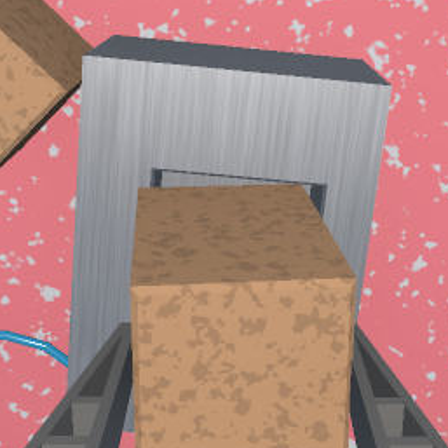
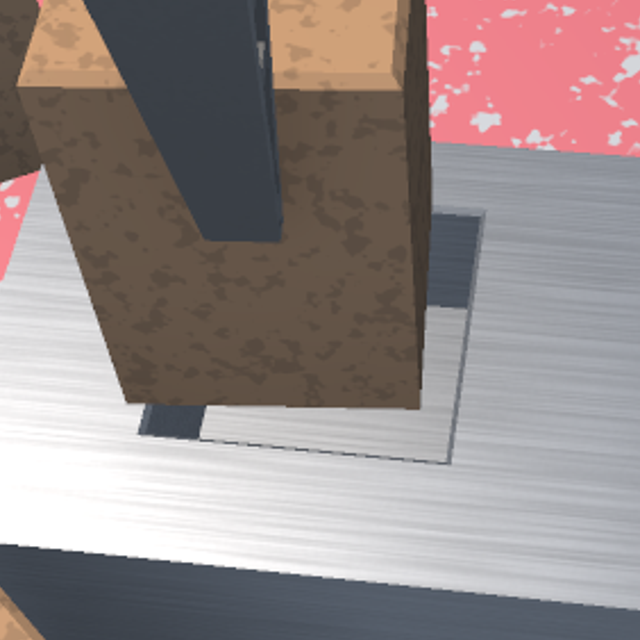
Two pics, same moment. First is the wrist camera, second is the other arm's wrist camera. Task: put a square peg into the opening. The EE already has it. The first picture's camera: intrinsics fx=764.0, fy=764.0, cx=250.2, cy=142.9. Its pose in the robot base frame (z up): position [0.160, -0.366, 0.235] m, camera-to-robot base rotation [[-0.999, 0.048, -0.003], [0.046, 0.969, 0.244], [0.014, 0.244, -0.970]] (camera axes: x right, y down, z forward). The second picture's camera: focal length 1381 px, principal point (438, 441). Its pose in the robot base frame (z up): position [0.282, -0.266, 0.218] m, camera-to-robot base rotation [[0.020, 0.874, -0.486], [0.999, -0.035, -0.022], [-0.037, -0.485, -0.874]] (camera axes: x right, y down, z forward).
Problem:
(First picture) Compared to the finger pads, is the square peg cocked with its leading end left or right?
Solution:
left
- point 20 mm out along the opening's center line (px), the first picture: (230, 291)
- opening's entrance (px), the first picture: (231, 258)
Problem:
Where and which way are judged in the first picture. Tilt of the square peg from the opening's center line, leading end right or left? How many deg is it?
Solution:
left, 6 deg
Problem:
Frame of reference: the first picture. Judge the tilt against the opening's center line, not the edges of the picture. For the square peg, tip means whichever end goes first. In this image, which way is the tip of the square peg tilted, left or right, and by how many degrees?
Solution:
Left, 6 degrees
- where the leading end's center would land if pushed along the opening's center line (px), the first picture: (221, 247)
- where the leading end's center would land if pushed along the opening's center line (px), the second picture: (296, 332)
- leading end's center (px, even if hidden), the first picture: (220, 259)
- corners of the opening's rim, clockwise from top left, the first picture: (154, 171), (324, 187), (304, 340), (142, 326)
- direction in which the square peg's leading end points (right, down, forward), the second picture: [0.02, 0.57, 0.82]
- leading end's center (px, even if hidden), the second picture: (288, 299)
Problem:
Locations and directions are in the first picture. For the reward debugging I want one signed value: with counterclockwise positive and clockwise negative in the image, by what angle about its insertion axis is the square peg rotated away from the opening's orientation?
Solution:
5°
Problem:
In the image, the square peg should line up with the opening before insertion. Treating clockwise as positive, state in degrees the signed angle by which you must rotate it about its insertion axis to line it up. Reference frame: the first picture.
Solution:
+5°
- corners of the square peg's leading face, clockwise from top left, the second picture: (178, 203), (424, 206), (412, 407), (138, 402)
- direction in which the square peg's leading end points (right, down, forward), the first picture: [-0.12, -0.25, 0.96]
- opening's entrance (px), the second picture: (319, 317)
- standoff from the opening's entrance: 8.4 mm
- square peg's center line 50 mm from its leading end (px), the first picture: (241, 366)
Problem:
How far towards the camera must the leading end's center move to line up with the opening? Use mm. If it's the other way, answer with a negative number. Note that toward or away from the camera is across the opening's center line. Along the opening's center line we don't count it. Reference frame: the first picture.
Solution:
-3.1
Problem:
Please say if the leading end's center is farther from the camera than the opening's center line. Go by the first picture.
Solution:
no
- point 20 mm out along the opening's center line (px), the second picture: (302, 234)
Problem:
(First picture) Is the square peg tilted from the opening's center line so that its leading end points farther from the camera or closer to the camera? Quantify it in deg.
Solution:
0 deg
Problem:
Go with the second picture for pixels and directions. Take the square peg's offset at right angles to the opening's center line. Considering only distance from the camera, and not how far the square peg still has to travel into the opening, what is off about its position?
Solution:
It is too close to the camera
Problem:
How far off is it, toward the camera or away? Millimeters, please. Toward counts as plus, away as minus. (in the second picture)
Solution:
+1.8 mm
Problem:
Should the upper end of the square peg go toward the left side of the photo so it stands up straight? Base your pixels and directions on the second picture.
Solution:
Yes
